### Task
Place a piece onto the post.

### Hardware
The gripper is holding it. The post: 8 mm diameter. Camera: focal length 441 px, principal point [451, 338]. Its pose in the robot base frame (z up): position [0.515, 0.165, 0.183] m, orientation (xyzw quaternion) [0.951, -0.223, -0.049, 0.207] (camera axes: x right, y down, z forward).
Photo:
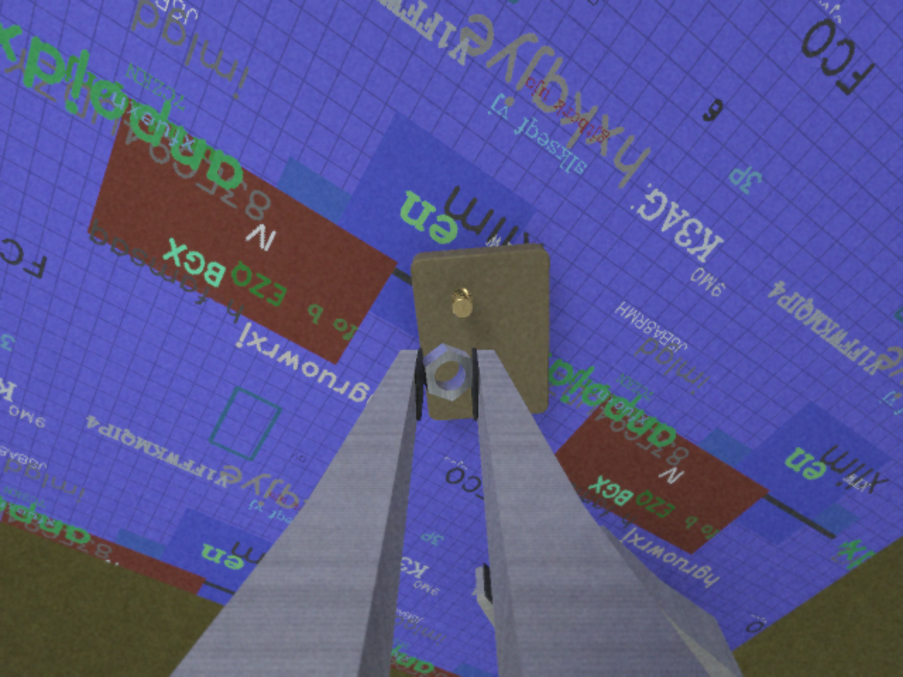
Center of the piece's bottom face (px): [444, 367]
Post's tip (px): [462, 308]
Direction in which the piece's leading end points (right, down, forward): [-0.23, -0.28, 0.93]
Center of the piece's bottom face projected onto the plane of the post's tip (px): [446, 309]
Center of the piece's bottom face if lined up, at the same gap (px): [466, 366]
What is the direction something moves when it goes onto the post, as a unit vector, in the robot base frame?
[0.00, 0.00, -1.00]
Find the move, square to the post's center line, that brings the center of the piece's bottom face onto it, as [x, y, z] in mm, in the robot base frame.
[5.5, -2.5, 0.0]
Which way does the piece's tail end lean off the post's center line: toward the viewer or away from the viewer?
Toward
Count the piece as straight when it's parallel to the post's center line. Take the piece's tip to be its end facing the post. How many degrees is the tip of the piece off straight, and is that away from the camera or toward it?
8°, away from the camera
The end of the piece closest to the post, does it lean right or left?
It leans left.
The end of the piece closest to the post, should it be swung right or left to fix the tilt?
It should be swung right.
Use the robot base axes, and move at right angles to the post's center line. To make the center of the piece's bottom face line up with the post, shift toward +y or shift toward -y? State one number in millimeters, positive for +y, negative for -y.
-2.5
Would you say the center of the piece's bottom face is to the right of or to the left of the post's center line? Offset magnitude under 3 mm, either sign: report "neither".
Left
